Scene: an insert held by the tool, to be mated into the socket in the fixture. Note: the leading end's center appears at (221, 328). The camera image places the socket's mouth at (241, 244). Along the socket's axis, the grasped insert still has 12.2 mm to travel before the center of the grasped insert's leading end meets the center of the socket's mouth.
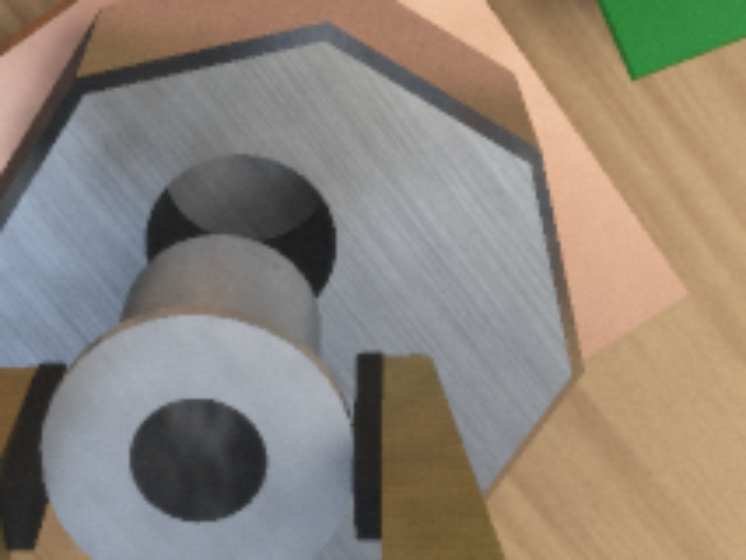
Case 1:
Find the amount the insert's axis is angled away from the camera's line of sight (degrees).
23°

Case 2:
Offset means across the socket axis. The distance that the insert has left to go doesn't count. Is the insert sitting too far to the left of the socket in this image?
Yes

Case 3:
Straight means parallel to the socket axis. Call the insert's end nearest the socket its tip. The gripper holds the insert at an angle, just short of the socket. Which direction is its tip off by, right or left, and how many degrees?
Right, 2 degrees

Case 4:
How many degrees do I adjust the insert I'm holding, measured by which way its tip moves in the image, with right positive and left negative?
-2°

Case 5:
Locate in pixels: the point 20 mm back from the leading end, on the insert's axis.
(203, 431)

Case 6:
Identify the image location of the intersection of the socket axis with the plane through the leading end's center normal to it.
(237, 300)

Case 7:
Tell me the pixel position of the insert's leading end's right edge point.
(320, 337)

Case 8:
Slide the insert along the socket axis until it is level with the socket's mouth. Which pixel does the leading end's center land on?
(226, 271)

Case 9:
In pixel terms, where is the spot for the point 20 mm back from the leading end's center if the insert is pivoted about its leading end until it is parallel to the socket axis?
(211, 441)

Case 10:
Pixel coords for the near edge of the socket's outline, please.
(248, 155)

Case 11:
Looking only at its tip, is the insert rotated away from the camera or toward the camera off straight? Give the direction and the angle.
Away from the camera, 2°

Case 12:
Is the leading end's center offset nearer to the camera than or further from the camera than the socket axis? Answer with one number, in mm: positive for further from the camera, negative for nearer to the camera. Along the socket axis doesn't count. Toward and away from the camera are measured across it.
3
